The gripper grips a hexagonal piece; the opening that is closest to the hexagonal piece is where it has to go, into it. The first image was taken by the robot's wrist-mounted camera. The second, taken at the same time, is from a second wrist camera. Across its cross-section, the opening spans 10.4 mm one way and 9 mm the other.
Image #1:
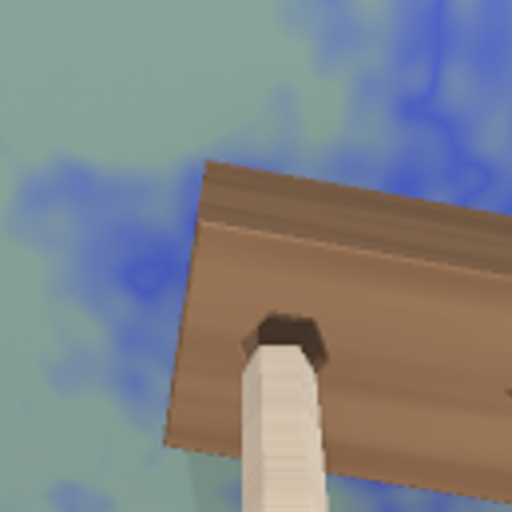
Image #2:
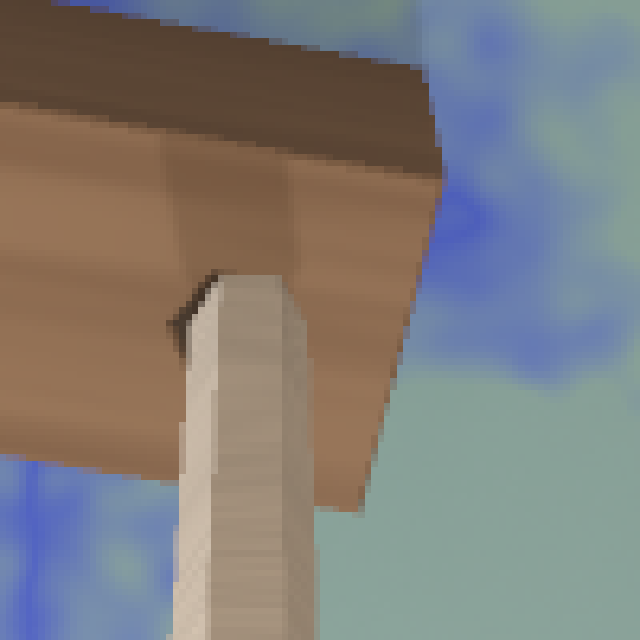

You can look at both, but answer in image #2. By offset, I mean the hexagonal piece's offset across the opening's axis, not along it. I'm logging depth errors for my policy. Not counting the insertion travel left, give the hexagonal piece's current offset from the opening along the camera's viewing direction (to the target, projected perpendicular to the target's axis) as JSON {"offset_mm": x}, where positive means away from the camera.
{"offset_mm": -2}

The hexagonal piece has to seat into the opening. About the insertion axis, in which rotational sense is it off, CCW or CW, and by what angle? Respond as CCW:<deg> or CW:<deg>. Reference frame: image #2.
CCW:10

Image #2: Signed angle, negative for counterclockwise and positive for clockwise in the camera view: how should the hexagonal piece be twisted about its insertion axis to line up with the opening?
10°

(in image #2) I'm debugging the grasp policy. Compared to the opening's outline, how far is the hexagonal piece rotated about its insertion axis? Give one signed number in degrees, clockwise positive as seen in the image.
-10°

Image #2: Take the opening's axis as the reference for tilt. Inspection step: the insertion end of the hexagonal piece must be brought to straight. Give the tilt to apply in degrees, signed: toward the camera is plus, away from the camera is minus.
2°

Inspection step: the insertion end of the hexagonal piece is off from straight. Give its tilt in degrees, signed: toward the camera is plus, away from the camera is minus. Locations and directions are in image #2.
-2°

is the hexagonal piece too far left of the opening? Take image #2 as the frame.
no
